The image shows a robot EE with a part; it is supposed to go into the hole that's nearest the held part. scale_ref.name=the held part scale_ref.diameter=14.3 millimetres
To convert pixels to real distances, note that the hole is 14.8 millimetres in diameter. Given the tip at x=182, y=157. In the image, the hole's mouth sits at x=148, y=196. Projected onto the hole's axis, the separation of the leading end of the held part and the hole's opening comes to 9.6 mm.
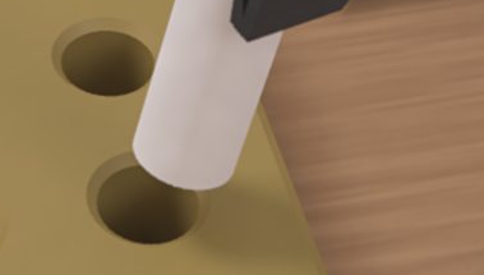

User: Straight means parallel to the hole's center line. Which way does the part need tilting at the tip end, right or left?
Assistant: Right
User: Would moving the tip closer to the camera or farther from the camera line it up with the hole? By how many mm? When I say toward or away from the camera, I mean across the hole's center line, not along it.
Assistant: 0.5 mm farther
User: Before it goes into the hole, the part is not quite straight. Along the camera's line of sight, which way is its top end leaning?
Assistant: Away from the camera
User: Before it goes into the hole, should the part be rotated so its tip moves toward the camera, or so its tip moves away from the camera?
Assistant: It should be rotated so its tip moves away from the camera.
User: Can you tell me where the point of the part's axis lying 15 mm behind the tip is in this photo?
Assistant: x=211, y=69
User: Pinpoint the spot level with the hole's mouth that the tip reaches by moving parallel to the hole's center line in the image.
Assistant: x=177, y=202
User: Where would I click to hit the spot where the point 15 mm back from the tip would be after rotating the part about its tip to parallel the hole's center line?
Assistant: x=192, y=79
